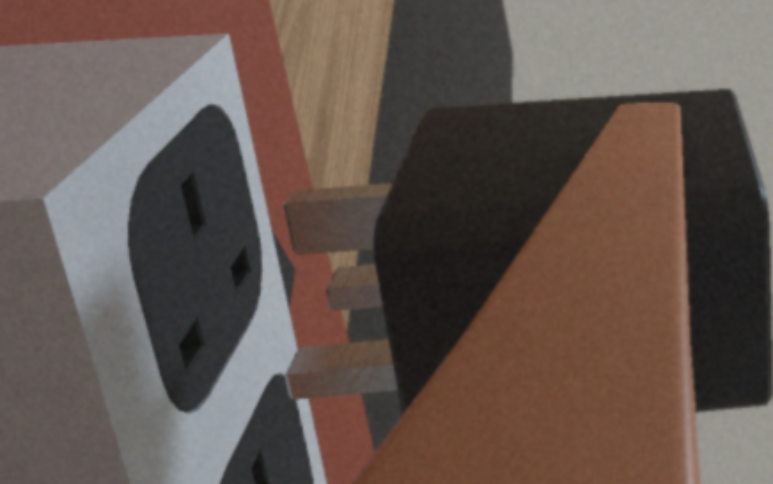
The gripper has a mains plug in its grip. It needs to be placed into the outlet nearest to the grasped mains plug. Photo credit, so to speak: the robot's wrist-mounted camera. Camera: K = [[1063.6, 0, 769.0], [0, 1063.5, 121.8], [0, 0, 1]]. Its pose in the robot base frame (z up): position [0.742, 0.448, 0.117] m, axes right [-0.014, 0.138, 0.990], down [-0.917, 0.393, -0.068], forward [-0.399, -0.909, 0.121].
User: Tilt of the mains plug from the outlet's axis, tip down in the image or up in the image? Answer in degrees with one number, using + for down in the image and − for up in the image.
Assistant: 0
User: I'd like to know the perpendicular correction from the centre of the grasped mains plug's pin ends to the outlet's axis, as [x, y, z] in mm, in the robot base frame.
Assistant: [-2.9, -13.5, 0.0]
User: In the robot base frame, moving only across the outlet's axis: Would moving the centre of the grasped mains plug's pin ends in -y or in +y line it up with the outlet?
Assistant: -y
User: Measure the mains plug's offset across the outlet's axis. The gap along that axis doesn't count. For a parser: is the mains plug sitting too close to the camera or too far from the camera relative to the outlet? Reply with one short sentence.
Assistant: It is too close to the camera.
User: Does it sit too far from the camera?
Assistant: No.
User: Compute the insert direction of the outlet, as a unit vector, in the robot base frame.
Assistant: [0.00, 0.00, -1.00]
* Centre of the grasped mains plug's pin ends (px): [301, 270]
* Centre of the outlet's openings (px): [205, 250]
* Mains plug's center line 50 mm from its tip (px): [659, 241]
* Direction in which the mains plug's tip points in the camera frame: [-0.99, 0.07, -0.12]
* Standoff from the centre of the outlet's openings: 18 mm
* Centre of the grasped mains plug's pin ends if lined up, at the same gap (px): [328, 241]
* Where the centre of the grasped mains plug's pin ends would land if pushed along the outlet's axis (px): [166, 281]
